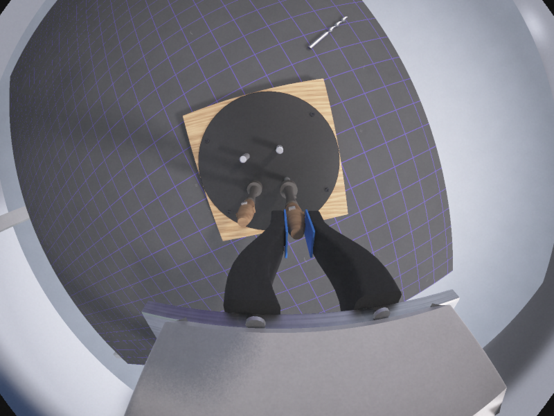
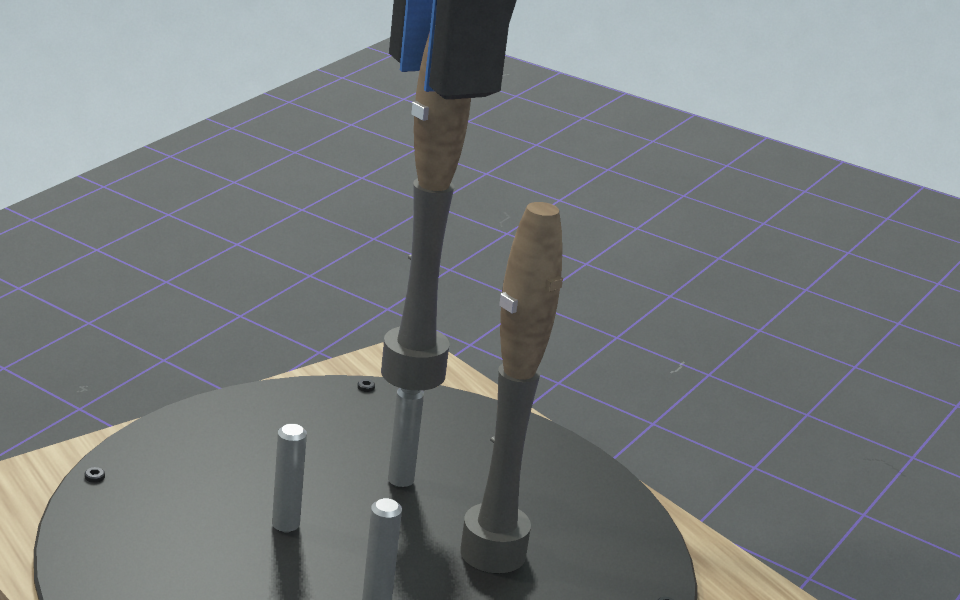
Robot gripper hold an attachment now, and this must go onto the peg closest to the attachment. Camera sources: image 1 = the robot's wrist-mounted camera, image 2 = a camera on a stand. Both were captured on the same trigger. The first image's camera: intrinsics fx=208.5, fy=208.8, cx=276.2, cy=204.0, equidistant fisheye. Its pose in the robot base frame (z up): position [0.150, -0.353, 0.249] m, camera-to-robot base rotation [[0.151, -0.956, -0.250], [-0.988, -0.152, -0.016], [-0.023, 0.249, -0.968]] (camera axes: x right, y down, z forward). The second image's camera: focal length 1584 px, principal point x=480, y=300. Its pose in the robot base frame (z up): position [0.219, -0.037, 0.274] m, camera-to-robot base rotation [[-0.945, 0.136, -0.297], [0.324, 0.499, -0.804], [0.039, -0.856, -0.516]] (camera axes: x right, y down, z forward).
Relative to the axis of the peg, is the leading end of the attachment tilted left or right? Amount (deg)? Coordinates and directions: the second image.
0.0°

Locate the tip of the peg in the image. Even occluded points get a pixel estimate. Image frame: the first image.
x=288, y=186

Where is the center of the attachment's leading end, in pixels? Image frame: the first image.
x=288, y=187

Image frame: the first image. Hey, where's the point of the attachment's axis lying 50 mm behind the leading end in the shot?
x=291, y=205

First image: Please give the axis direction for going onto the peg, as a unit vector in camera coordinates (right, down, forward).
[0.00, -0.34, 0.94]

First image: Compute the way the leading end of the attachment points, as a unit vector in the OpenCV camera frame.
[0.00, -0.34, 0.94]

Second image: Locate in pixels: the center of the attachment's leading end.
x=413, y=374

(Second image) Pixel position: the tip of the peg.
x=410, y=389

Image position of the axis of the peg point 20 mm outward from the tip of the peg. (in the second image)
x=418, y=322

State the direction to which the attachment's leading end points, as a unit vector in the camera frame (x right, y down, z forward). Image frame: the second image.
[-0.11, 0.88, 0.46]

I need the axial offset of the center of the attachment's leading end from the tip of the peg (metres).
0.0047 m

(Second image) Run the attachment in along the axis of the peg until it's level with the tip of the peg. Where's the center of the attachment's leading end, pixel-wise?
x=411, y=389

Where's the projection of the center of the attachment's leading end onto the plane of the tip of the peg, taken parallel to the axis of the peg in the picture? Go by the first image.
x=287, y=186
